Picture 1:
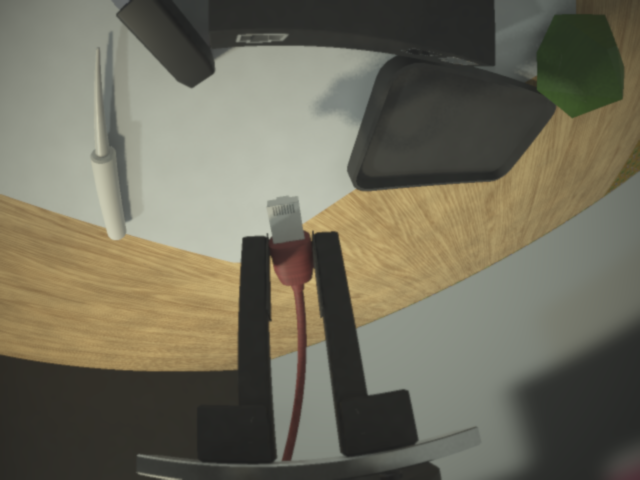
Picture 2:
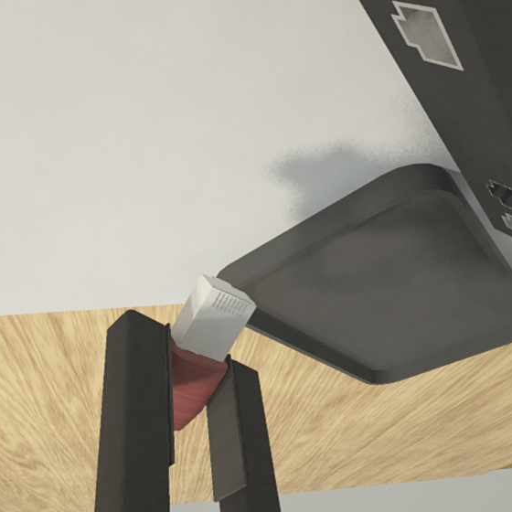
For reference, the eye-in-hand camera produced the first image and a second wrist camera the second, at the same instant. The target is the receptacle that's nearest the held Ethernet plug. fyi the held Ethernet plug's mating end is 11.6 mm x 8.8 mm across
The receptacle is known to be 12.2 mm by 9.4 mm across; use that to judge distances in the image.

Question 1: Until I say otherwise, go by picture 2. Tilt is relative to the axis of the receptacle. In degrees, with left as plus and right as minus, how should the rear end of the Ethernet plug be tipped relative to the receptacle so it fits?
+5°
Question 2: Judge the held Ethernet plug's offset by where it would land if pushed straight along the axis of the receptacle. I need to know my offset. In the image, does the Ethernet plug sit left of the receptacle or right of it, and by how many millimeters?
Left of it, 3 mm
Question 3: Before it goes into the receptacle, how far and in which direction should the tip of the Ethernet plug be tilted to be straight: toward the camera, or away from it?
4° away from the camera
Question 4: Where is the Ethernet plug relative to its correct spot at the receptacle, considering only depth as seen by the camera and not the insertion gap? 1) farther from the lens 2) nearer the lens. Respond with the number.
1
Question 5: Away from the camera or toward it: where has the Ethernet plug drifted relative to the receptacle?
Away from it
